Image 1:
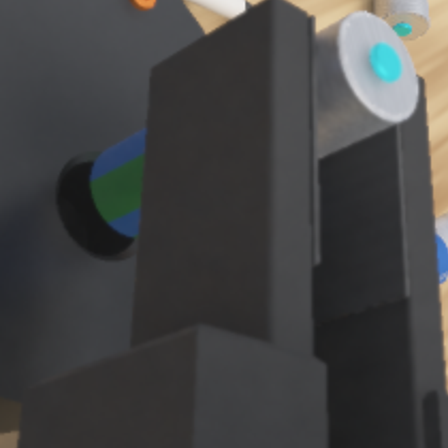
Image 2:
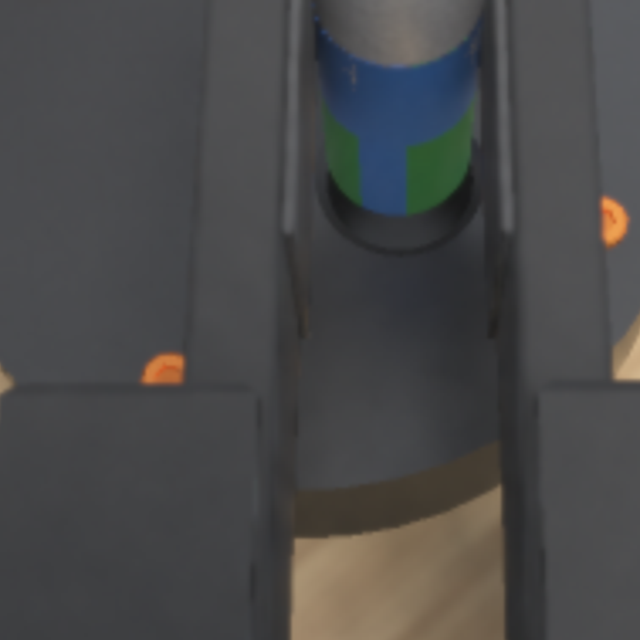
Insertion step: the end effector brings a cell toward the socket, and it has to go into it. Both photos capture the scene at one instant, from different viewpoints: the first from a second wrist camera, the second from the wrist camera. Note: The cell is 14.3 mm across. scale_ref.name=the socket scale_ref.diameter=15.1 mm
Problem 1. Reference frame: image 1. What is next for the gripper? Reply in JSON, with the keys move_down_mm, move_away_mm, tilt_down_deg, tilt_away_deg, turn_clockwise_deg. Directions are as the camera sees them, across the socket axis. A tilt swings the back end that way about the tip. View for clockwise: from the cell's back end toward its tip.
{"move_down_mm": 0.2, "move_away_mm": 0.1, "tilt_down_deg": 0, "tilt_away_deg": 0, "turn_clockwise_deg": 0}
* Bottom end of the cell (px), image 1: (129, 192)
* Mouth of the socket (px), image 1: (104, 205)
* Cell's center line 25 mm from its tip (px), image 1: (242, 135)
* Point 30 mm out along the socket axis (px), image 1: (236, 139)
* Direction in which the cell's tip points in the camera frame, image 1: [-0.71, 0.35, 0.61]
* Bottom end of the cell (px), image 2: (398, 149)
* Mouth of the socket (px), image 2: (400, 175)
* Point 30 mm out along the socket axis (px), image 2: (400, 40)
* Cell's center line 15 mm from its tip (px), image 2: (398, 83)
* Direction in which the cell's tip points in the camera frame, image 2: [-0.02, 0.48, 0.88]
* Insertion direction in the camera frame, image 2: [-0.02, 0.48, 0.88]
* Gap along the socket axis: 6.4 mm
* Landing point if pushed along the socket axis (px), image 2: (398, 174)
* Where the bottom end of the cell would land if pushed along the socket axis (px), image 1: (103, 204)
